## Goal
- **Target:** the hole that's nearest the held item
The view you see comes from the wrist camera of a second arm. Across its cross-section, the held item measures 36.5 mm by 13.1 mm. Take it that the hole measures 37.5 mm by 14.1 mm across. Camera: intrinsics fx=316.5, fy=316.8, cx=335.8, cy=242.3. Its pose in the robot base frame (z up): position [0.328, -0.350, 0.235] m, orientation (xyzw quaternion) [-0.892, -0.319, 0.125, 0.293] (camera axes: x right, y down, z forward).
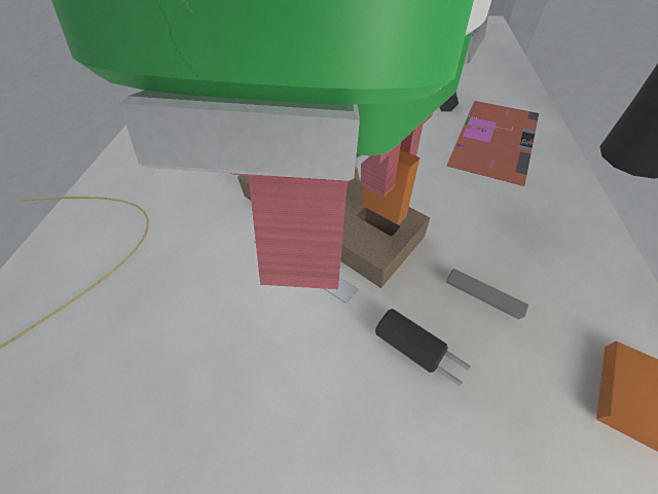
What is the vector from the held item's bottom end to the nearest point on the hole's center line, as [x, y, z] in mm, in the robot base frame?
[-4.3, 0.0, 0.0]
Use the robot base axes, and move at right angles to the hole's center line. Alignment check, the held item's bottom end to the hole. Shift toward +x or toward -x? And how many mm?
-x, 4.3 mm
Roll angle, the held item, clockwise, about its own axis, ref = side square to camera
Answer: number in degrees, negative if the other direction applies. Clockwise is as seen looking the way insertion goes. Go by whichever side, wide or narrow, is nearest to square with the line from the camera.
28
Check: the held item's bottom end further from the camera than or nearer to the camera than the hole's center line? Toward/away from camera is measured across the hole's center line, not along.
nearer
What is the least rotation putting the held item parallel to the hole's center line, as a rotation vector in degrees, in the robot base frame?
[5, 1, 0]
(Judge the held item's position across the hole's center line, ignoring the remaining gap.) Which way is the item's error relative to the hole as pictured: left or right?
Right
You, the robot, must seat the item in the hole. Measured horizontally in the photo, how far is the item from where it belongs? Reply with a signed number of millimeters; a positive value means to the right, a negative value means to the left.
+3.7 mm
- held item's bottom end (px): [383, 210]
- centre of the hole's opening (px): [377, 221]
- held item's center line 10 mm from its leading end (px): [385, 200]
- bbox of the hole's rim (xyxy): [355, 206, 400, 236]
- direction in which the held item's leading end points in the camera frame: [0.00, 0.66, 0.75]
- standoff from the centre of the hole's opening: 16.6 mm
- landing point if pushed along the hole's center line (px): [381, 223]
